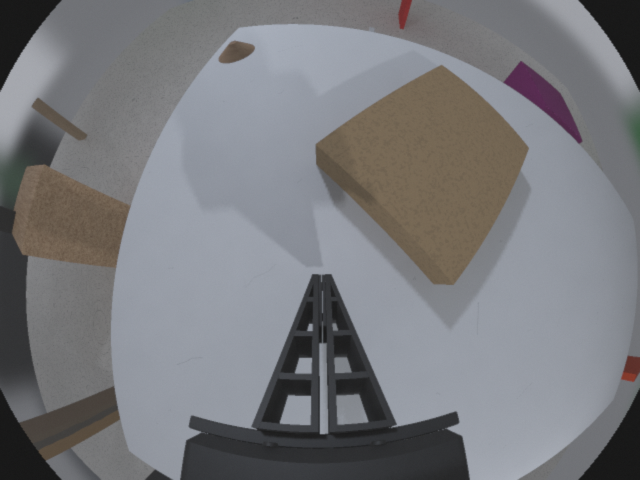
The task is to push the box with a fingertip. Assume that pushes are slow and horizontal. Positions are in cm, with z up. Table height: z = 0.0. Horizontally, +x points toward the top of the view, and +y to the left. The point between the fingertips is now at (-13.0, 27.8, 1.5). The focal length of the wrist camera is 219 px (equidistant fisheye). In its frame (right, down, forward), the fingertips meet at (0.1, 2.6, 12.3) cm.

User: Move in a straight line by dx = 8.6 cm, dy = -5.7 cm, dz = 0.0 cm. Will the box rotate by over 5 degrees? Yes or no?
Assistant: Yes
